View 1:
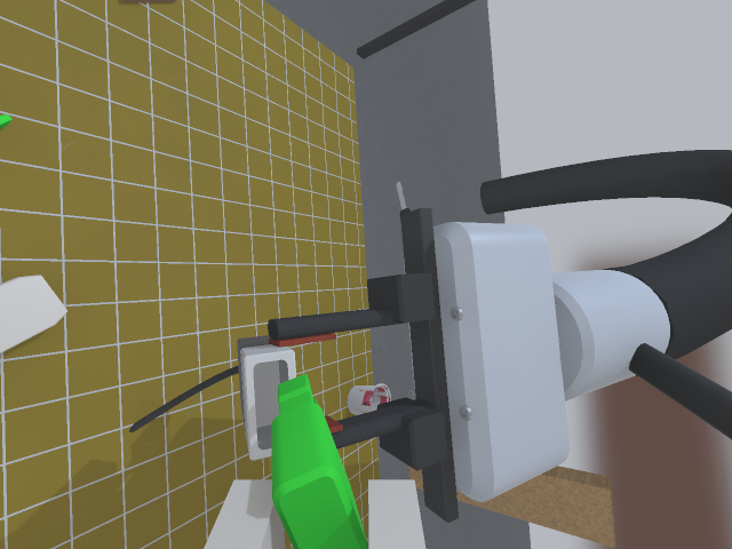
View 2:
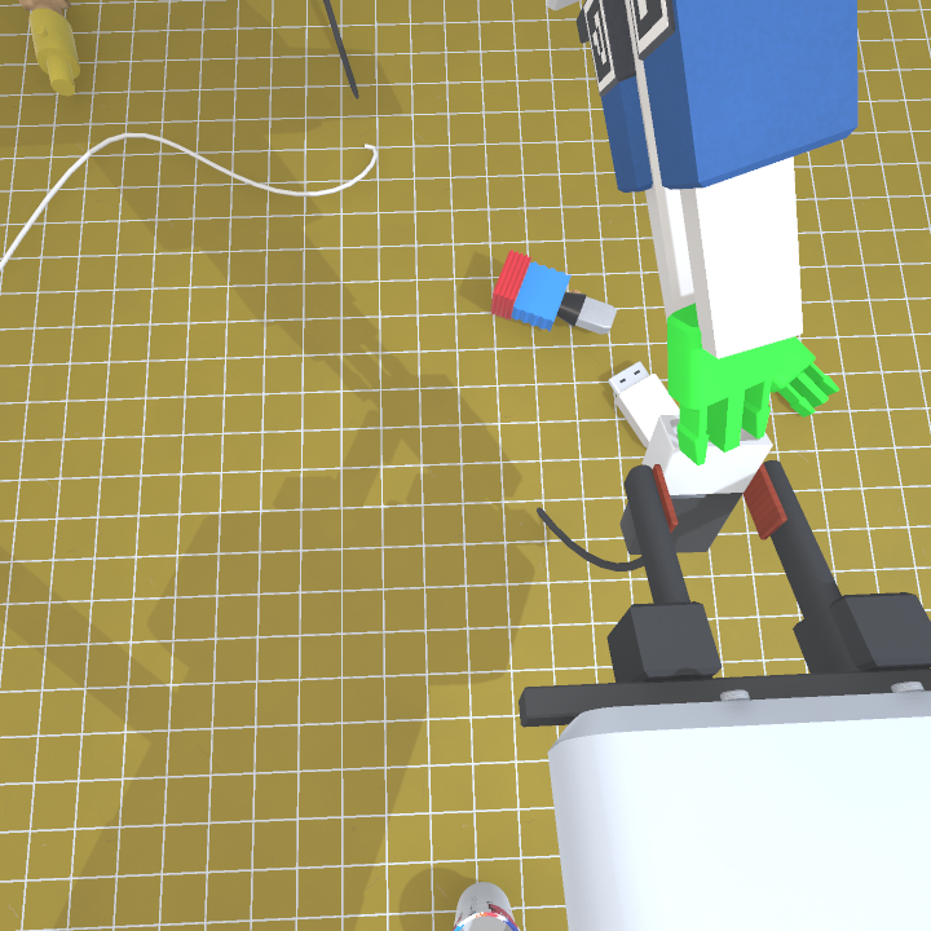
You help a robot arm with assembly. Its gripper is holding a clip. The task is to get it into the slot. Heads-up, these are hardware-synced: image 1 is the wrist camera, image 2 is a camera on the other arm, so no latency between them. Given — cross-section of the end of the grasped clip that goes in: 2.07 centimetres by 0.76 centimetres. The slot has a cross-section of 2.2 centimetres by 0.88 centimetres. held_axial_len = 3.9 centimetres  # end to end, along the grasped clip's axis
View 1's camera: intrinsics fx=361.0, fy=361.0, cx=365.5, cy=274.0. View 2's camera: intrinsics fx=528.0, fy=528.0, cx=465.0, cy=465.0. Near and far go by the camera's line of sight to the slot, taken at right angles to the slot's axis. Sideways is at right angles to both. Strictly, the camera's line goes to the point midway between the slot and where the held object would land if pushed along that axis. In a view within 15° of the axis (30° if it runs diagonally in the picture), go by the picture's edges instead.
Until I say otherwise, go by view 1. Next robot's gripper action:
Swing the clip's back end 6° to the right and 15° toward the top of the picture, pivoting on its tip. Twist it 17° clockwise, as seen from its back end. Move the clip 7.6 mm to the left and 1.5 mm toward the top of the picture. Then guide it straight in.
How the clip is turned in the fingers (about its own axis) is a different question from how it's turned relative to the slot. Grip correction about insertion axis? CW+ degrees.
+17°
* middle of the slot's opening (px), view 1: [273, 404]
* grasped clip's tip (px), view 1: [304, 409]
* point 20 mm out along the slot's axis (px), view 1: [285, 428]
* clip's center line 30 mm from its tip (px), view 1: [319, 498]
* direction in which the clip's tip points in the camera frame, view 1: [-0.26, -0.19, 0.95]
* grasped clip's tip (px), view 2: [721, 442]
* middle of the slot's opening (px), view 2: [714, 429]
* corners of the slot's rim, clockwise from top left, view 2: [668, 419], [749, 416], [763, 440], [679, 442]
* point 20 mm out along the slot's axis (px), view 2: [744, 368]
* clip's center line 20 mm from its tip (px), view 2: [725, 376]
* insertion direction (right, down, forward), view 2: [0.00, 0.67, 0.74]
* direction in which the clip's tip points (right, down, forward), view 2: [0.26, 0.72, 0.64]
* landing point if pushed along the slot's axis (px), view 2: [717, 450]
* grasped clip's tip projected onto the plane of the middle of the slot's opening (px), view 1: [301, 406]
